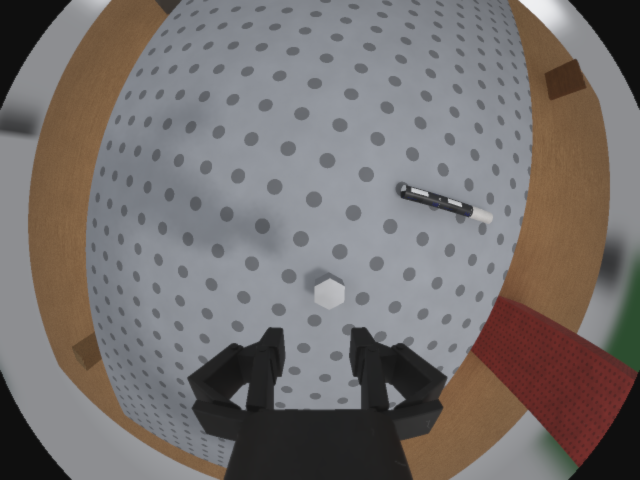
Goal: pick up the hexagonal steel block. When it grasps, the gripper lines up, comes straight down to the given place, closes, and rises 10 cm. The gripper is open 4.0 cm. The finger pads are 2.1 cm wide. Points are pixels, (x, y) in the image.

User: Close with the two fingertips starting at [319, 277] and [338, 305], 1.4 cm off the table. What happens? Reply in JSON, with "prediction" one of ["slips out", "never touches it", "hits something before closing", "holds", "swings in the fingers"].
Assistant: {"prediction": "holds"}
